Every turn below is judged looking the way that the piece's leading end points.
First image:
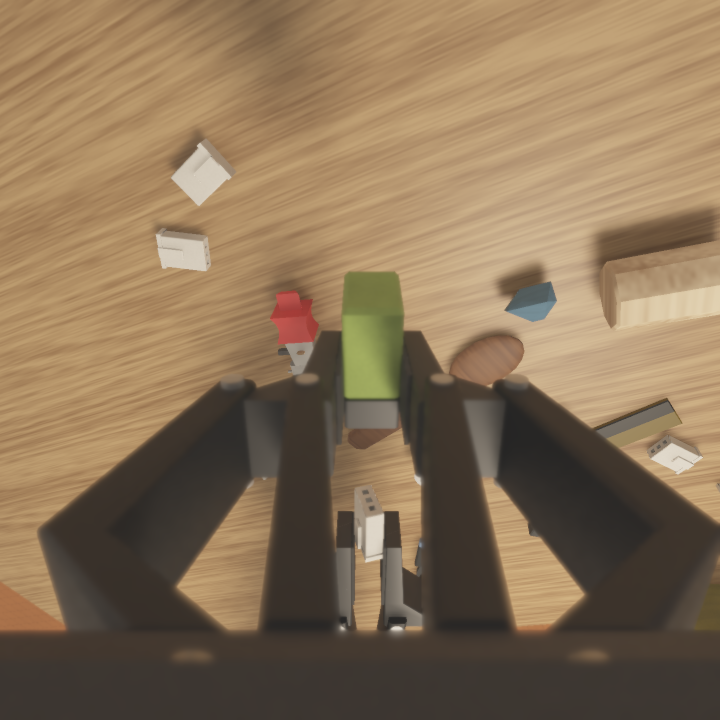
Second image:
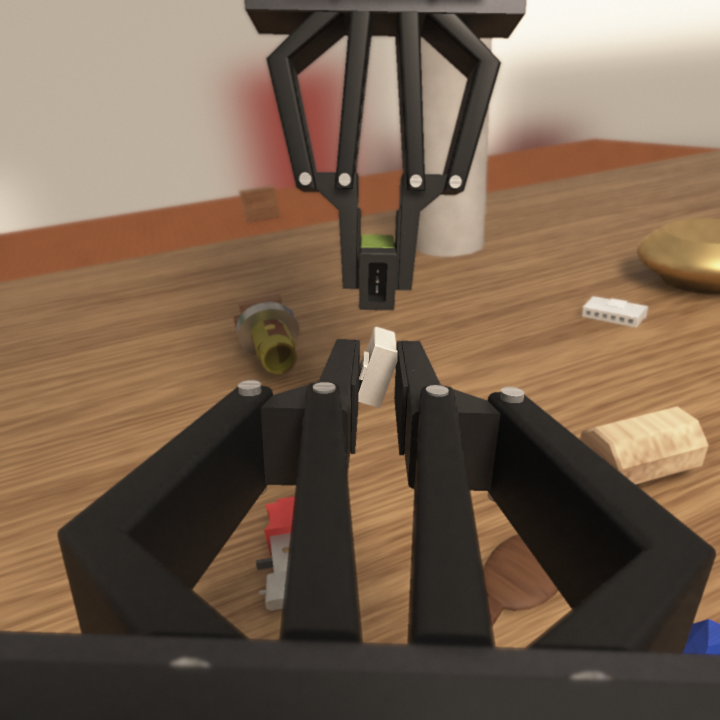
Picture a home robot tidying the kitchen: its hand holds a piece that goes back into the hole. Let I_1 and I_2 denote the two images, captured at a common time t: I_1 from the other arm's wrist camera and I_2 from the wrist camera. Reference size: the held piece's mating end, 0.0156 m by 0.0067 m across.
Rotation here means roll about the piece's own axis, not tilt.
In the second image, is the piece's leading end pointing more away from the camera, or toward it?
Away
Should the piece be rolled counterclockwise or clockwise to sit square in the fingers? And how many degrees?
Counterclockwise, 17 degrees
